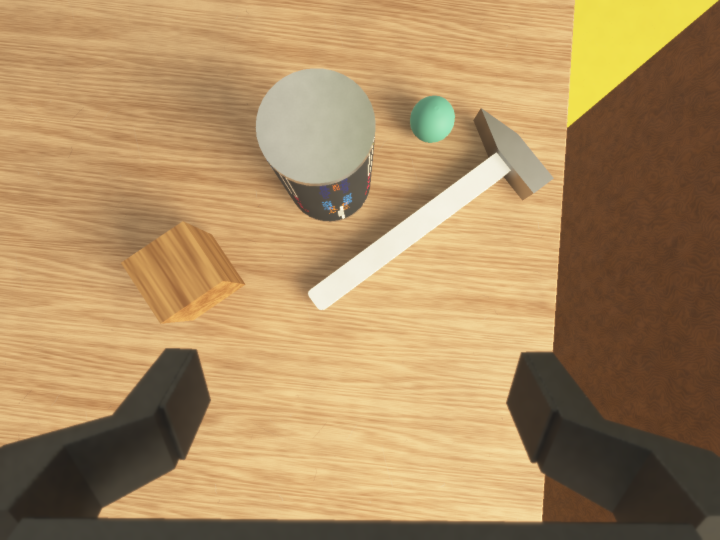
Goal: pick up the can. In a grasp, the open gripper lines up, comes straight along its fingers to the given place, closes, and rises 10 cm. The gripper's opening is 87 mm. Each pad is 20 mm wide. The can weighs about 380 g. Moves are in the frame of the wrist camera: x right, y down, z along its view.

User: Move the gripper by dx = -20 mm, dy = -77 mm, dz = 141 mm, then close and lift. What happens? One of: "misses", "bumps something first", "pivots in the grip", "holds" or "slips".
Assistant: slips

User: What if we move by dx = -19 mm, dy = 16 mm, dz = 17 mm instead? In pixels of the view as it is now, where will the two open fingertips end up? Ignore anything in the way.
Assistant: [168, 408] and [434, 411]

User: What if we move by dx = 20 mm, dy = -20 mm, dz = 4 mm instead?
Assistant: [278, 302] and [575, 305]
